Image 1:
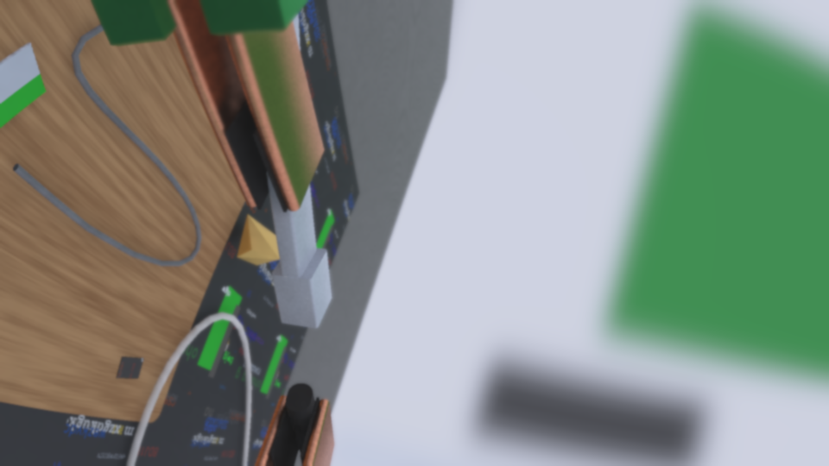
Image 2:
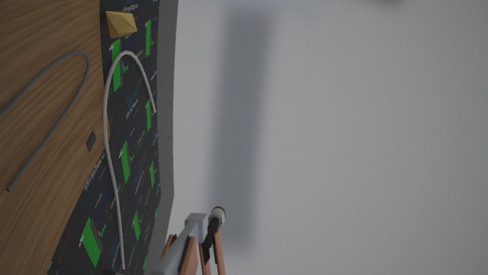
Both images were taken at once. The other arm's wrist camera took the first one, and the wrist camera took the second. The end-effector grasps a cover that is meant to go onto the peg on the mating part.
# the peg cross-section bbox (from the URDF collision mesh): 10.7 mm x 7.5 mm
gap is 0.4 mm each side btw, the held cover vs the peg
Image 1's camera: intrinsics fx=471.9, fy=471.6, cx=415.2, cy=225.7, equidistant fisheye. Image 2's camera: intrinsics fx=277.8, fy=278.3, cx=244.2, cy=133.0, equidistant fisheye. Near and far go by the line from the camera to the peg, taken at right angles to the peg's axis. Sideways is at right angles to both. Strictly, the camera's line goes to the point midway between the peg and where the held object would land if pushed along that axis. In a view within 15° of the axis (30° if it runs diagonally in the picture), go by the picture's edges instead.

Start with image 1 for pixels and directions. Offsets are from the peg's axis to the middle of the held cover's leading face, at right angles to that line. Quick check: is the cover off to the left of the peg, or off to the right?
It's off to the right.

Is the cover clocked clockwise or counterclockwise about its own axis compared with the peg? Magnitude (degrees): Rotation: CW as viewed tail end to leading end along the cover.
Clockwise, 7°

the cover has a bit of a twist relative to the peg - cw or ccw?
cw

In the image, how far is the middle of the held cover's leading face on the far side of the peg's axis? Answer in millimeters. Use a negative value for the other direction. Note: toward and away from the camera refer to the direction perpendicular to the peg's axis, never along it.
19.2
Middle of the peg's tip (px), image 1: [299, 396]
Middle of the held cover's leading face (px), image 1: [307, 310]
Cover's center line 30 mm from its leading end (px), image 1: [294, 222]
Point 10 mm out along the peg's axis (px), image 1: [293, 374]
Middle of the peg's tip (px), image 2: [206, 242]
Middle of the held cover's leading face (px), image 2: [199, 223]
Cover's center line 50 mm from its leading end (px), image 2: [181, 251]
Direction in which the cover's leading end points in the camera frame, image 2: [0.03, 0.01, 1.00]
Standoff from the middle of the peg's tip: 15.7 mm
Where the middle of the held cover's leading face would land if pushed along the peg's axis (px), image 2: [202, 216]
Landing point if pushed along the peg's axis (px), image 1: [313, 347]

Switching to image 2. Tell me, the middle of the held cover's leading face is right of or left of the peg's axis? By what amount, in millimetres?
Left, 11.0 mm
